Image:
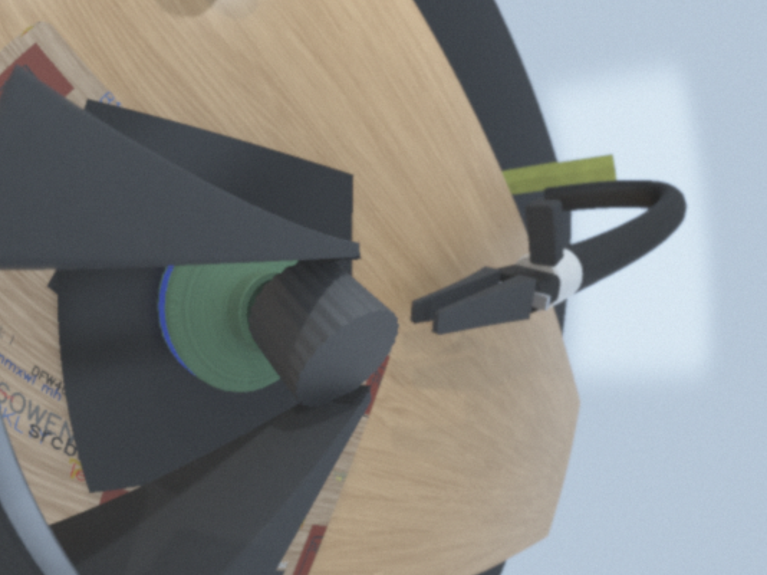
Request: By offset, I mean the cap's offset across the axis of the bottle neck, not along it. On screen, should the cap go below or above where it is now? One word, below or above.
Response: below

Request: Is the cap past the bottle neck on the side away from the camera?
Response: No

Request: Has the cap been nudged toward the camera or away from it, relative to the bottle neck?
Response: Toward it

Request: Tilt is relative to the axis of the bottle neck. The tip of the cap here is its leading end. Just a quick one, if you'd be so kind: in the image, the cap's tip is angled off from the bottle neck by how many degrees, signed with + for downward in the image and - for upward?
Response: -33°
